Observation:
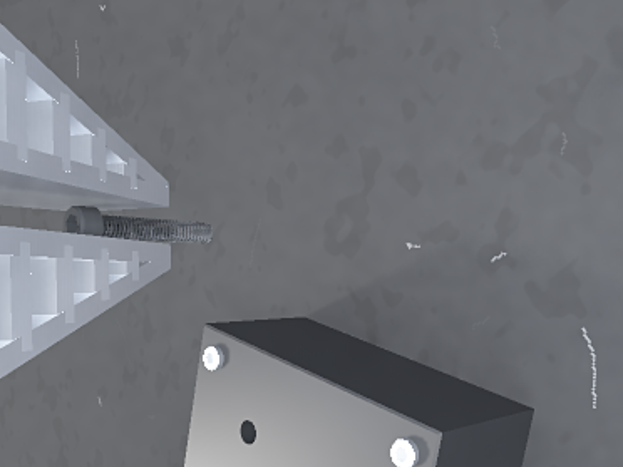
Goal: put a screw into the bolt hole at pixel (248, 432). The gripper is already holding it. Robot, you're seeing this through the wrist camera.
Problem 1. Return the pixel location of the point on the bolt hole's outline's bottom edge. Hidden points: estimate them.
x=249, y=444

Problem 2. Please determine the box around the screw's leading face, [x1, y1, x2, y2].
[199, 222, 213, 244]

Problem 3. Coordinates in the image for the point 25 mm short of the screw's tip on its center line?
x=80, y=225

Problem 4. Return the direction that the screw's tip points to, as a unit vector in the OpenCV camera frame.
[0.65, 0.00, 0.76]

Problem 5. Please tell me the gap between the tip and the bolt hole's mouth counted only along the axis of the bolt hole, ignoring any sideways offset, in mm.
8.5 mm

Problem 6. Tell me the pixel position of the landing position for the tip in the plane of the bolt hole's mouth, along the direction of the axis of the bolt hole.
x=242, y=234

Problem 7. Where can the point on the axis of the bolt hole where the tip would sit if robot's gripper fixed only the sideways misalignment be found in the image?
x=212, y=439

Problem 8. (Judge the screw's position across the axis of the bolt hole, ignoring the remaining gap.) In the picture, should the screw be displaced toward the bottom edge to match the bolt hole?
Yes

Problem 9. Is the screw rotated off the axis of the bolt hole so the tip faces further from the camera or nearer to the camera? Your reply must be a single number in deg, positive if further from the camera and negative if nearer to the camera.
1.2

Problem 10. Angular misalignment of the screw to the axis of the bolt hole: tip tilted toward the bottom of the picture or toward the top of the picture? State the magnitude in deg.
down, 1.1°

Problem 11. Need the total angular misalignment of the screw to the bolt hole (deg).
1.7°
